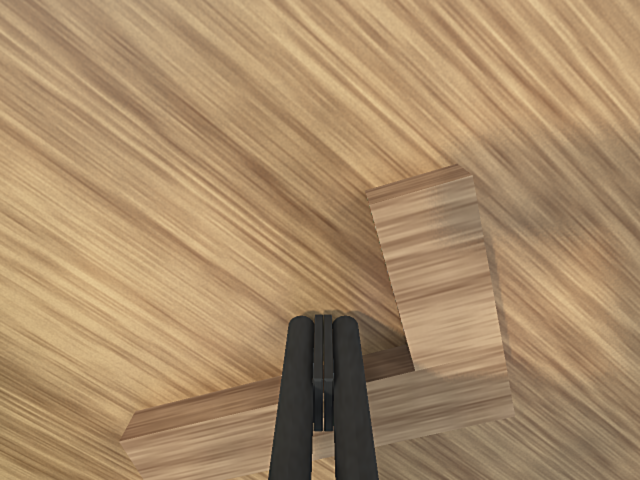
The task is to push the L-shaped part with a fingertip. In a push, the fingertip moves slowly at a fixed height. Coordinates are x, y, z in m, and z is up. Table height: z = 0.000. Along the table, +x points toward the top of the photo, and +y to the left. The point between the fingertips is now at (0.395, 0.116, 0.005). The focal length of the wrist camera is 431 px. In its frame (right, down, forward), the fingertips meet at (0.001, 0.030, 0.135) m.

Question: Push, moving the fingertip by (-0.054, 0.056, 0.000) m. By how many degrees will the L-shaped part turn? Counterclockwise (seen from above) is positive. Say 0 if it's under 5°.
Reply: 15

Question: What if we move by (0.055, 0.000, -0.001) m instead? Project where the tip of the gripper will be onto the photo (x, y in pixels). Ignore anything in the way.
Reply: (323, 160)

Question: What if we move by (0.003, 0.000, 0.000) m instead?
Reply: (323, 329)

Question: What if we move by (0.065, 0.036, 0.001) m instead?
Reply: (182, 124)

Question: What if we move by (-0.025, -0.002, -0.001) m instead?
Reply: (329, 397)
